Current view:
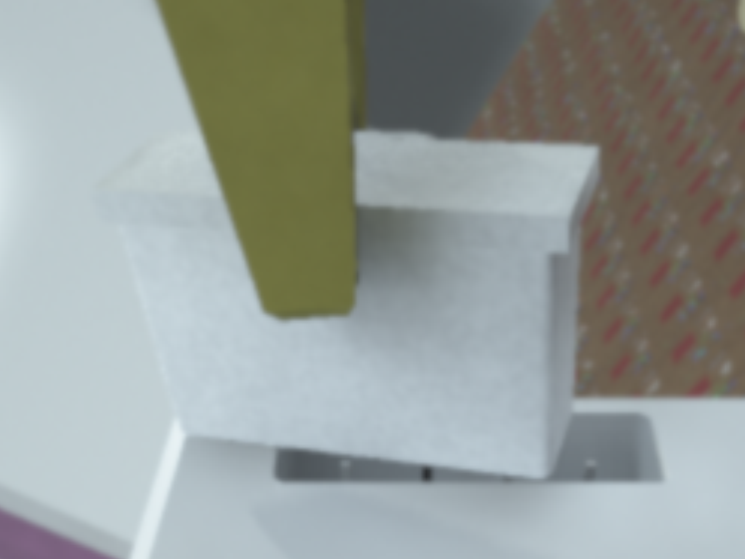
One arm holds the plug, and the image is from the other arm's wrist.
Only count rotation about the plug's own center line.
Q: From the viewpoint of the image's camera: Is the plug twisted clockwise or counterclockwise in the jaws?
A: clockwise

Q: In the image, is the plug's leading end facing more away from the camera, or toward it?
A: away
